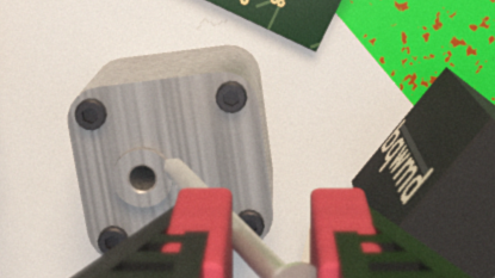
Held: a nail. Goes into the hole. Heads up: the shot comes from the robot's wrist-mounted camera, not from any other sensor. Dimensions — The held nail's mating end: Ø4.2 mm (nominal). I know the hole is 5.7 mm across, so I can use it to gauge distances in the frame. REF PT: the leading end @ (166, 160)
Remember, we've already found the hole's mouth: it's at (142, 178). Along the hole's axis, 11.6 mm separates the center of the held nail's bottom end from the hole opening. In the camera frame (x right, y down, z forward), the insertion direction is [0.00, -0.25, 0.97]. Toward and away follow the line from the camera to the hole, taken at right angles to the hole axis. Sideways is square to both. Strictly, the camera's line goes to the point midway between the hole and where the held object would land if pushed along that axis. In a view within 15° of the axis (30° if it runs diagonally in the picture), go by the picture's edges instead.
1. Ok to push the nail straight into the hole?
No. Swing the nail's back end 18 degrees left and 8 degrees away from the camera, pivoting on its leading end. Move the nail 3.3 mm left and 9.3 mm away from the camera. Then slide it straight in.
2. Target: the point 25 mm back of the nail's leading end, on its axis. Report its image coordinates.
(200, 196)
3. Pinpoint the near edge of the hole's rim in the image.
(146, 166)
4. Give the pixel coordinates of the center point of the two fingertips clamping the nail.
(271, 237)
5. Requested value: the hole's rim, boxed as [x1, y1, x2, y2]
[128, 165, 155, 191]
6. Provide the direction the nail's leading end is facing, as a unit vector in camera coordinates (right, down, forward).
[-0.34, -0.23, 0.91]
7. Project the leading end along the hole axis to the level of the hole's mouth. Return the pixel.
(172, 145)
